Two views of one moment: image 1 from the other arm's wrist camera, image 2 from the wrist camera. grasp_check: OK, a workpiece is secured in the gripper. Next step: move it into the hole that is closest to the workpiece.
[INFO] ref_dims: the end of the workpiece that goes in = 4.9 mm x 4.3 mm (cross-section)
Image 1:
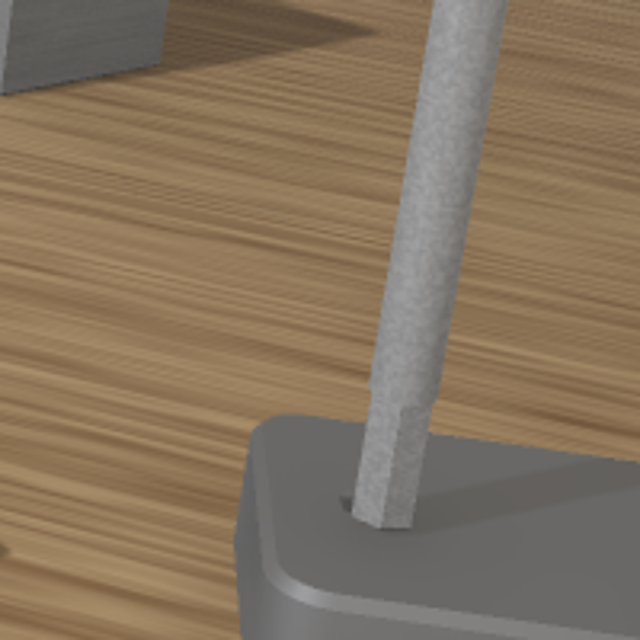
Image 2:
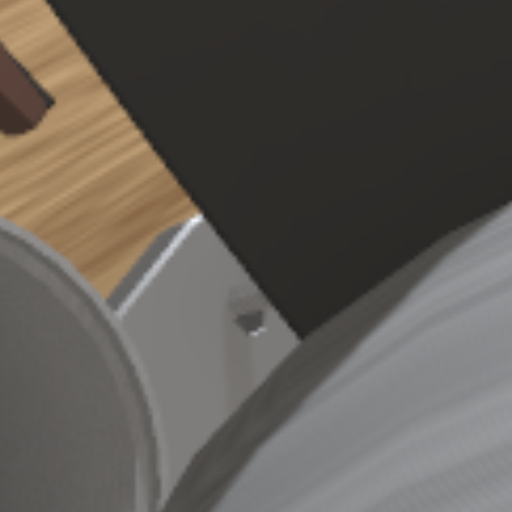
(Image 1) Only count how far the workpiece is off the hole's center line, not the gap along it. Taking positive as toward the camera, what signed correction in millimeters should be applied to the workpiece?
-3 mm
